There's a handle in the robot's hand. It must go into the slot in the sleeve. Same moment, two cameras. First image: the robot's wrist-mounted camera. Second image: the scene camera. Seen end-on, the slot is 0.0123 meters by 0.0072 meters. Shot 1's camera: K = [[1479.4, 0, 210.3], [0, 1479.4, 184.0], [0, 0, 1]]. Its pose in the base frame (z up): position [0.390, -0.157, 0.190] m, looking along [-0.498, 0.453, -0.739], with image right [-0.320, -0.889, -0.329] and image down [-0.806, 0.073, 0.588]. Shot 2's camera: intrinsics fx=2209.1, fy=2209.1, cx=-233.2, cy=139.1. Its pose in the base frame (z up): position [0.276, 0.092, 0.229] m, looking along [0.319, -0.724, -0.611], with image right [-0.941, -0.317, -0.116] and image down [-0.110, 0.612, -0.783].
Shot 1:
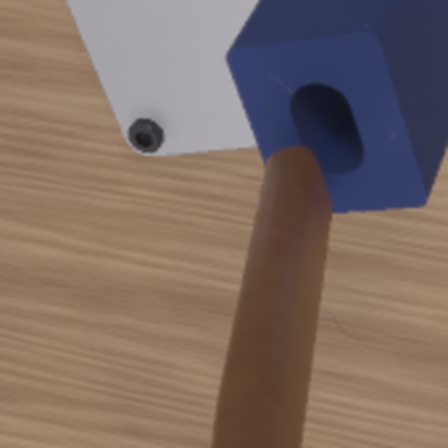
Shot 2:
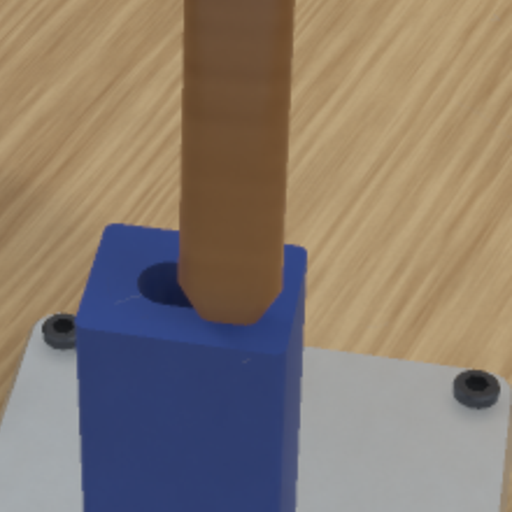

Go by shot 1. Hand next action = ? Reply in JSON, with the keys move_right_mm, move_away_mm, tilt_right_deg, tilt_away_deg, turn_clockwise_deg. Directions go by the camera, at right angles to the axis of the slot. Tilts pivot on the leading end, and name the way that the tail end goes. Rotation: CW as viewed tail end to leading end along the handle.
{"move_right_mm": 0.5, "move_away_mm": -6.5, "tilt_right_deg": -9, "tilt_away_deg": 8, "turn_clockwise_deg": 0}
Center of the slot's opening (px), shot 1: (327,129)
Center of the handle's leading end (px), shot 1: (302,170)
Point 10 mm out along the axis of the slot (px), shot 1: (301,181)
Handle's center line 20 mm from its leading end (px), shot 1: (284,273)
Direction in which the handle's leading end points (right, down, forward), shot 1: [0.14, -0.54, 0.83]
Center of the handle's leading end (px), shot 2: (228,314)
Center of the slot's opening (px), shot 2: (192,286)
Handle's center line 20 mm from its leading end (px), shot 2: (234,152)
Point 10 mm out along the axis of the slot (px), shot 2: (192,218)
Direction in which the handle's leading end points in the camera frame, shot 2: [0.06, 0.90, 0.44]
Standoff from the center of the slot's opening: 0.5 mm
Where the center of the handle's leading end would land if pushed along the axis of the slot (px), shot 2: (228,318)
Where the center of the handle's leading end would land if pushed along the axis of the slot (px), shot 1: (303,167)
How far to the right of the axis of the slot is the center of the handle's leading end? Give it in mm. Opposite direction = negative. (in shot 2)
4.0
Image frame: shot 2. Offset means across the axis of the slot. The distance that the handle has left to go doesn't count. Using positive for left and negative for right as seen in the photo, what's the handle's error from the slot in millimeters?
-4.0 mm
